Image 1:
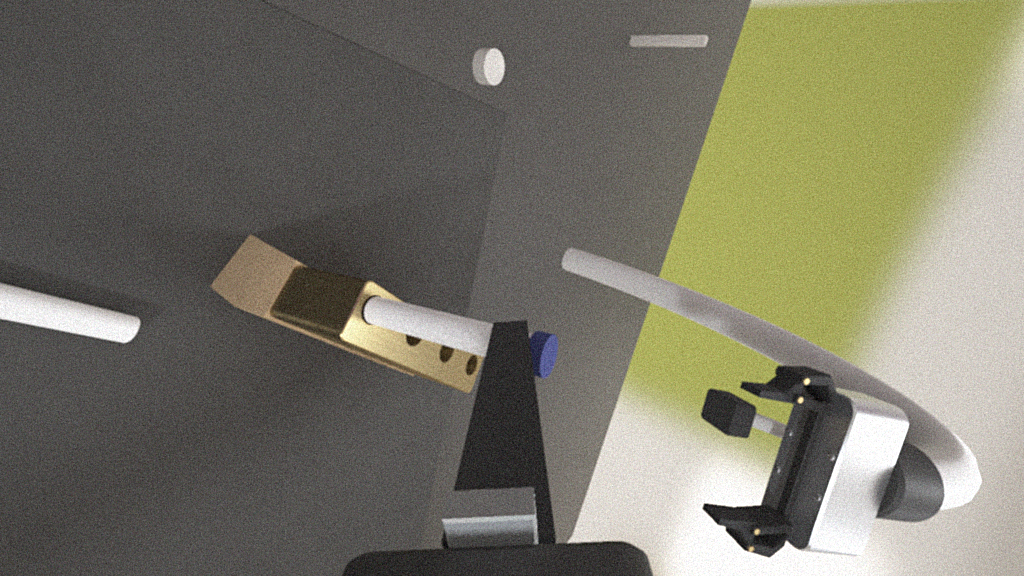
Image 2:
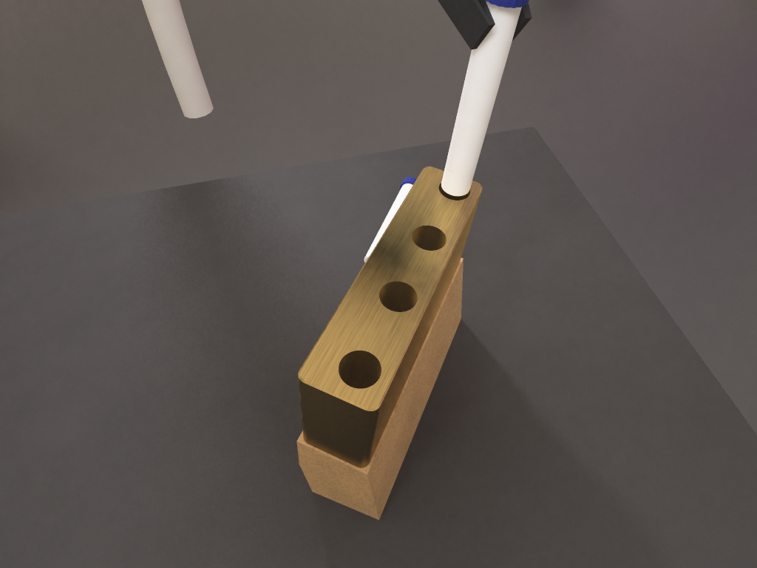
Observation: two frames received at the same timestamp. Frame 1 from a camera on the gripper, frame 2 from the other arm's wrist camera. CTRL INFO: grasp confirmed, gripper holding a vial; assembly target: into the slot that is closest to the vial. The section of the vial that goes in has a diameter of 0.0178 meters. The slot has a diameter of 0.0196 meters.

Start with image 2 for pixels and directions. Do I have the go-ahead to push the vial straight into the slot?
Yes. It's lined up and straight, so guide it straight in.
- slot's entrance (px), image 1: [373, 310]
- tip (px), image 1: [374, 309]
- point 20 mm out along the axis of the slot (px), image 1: [397, 316]
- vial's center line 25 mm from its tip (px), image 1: [404, 317]
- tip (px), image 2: [455, 187]
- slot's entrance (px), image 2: [454, 189]
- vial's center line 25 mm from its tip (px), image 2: [463, 154]
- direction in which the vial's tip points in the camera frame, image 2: [-0.08, 0.62, 0.78]
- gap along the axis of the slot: 1.1 mm
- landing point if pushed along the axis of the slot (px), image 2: [454, 189]
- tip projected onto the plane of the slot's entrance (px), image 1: [373, 309]
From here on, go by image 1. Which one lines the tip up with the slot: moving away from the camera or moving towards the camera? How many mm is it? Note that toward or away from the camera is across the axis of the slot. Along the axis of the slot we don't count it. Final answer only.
0.6 mm away
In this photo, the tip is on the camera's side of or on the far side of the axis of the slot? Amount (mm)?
0.6 mm to the camera's side
